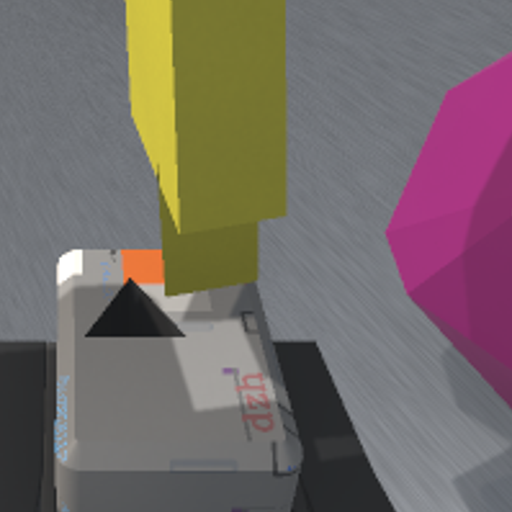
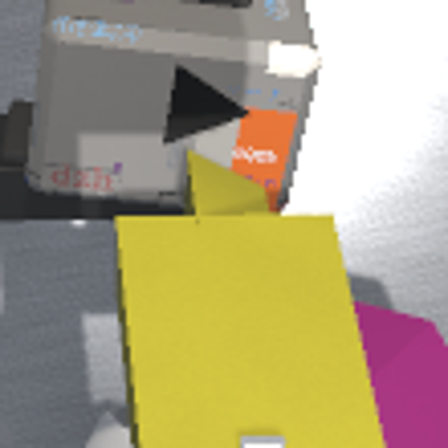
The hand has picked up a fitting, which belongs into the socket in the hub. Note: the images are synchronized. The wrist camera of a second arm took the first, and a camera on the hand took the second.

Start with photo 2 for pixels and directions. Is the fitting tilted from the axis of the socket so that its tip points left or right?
Left
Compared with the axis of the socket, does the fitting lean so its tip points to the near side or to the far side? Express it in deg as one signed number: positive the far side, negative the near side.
6
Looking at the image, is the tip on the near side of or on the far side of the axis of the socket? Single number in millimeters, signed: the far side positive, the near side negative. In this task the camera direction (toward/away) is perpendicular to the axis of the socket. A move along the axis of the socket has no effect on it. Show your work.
Photo 2: tip at x=211, y=186, socket at x=197, y=108
Photo 1: tip at x=204, y=272, socket at x=133, y=315
Let g be the gap along the axis, d the offset away from photo 2's camera, and s the offset to the right in photo 2
s ≈ 1.0 mm
In photo 2 it looks 11.2 mm out along the axis: 0.53 g + 0.85 d = 11.2
In photo 1 it looks 9.3 mm across the axis (right is positive): 0.94 d - 0.34 s = 9.3
Solving: g = 4.7 mm, d = 10.3 mm
Answer: 10.3
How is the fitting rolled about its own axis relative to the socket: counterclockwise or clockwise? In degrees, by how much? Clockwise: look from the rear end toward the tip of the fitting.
Counterclockwise, 8 degrees
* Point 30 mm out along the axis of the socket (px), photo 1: x=144, y=127
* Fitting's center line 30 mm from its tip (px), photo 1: x=198, y=78
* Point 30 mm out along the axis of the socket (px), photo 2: x=209, y=238
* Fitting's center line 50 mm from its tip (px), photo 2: x=247, y=412
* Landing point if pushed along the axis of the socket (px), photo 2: x=210, y=167
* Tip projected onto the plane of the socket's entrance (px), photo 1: x=201, y=298
